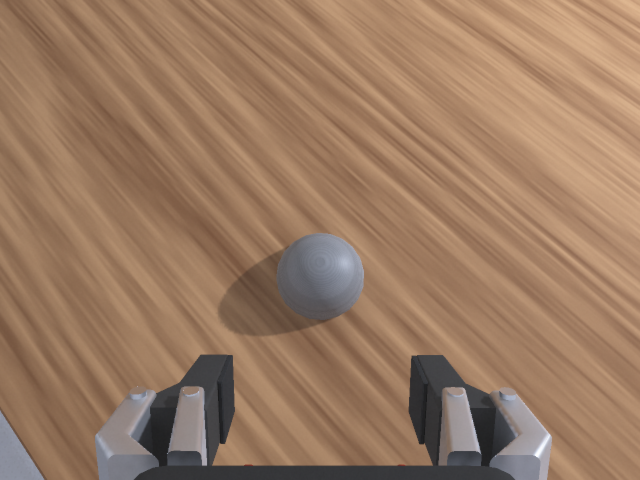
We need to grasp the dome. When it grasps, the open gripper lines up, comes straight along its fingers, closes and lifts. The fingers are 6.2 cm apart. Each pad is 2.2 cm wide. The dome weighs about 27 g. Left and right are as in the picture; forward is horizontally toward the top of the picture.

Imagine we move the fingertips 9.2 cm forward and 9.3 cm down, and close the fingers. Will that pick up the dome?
No.

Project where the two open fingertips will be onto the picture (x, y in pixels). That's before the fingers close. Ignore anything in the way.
(268, 241) and (370, 241)

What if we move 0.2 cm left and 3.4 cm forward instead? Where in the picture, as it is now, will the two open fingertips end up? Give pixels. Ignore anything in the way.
(235, 289) and (398, 290)

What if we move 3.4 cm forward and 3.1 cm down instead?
(250, 310) and (391, 310)

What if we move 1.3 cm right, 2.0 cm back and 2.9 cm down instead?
(275, 442) and (432, 442)

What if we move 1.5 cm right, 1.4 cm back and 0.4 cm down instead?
(277, 424) and (454, 425)
